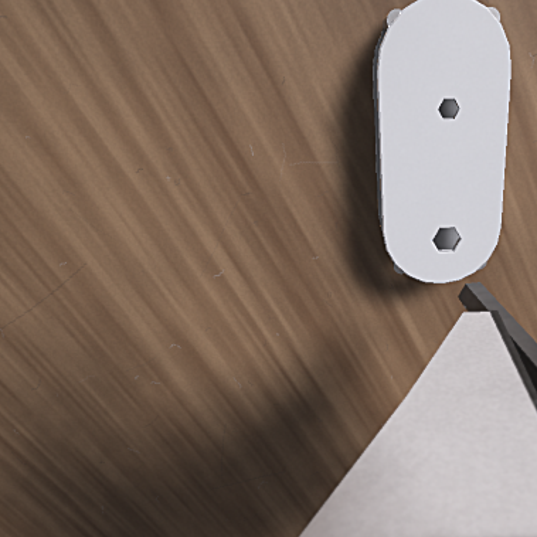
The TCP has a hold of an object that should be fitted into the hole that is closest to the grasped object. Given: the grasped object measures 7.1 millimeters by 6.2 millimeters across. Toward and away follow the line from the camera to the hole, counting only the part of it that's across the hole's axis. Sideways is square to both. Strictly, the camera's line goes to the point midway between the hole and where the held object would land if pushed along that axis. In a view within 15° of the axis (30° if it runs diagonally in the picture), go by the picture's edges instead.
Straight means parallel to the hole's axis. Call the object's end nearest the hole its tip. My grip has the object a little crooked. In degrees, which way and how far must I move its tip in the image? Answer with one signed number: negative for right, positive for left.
-6°
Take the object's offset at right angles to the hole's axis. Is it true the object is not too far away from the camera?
No
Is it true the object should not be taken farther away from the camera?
Yes
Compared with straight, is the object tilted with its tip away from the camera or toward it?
It's tilted with its tip toward the camera.
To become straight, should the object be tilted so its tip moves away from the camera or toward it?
It should be tilted so its tip moves away from the camera.
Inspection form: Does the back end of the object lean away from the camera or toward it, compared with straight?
The back end leans 4° away from the camera.
